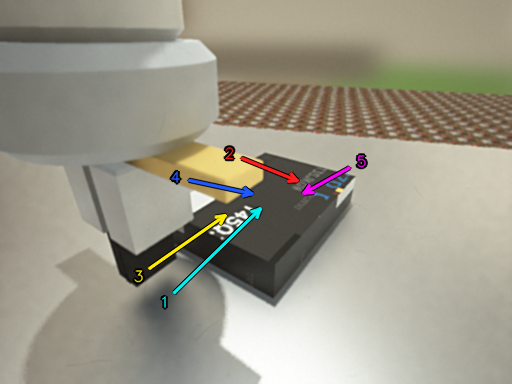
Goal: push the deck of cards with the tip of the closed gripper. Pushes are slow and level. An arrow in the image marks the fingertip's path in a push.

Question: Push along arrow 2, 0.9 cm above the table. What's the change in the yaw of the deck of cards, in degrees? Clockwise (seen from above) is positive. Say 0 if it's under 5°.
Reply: 32
